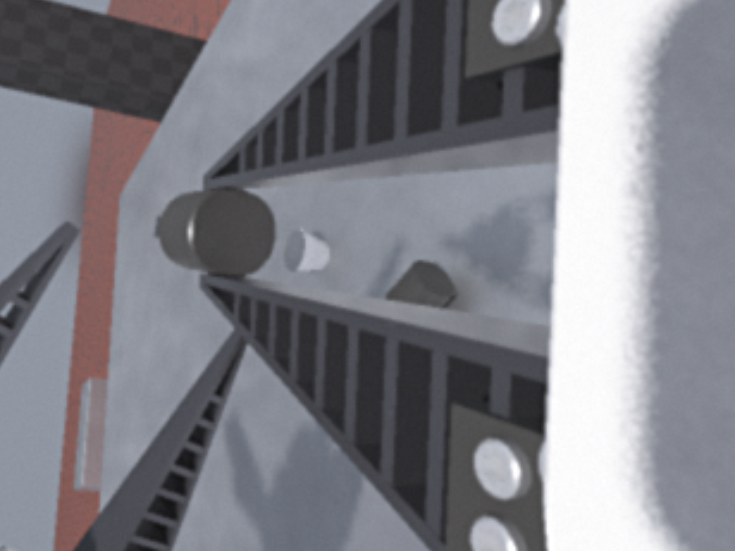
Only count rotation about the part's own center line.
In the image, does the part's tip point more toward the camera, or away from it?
away
